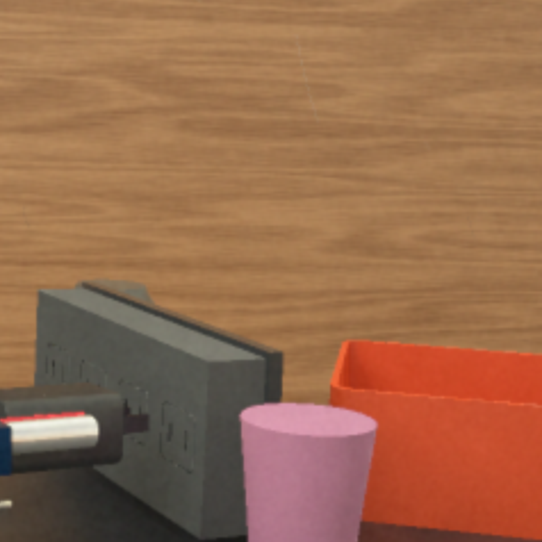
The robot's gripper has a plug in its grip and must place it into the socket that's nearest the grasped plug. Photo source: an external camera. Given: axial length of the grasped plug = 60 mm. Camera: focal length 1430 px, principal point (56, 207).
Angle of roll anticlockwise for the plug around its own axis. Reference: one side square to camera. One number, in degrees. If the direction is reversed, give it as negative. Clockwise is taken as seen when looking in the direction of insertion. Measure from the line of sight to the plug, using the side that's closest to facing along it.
-13
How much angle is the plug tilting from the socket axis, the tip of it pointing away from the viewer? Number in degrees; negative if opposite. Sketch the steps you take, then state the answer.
Tip at (139, 419)
10 mm back along its center line: (115, 421)
If it were straight, that would be at (114, 420)
The difference has a component of 1.0 px toward the viewer
At about 1.14 px/mm, that's 1.0 / 1.14 = 0.9 mm
Its tail end leans asin(0.9 / 10) = 5° that way, so its tip points away from the viewer
So: 5
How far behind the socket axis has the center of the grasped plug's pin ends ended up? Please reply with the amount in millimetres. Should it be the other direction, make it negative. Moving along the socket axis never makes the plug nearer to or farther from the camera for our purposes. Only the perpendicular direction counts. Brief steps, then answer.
Tip at (139, 419), socket at (177, 436)
Gap along the axis ≈ 15.7 mm
Pushed straight in, it lands at (178, 416)
Its miss has a component of 2.4 px toward the viewer
Scale that way ≈ 1.23 px/mm
Offset = 2.4 / 1.23 = 2.0 mm
So: -2.0
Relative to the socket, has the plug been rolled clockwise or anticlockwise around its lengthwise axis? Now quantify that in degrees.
Anticlockwise, 2 degrees
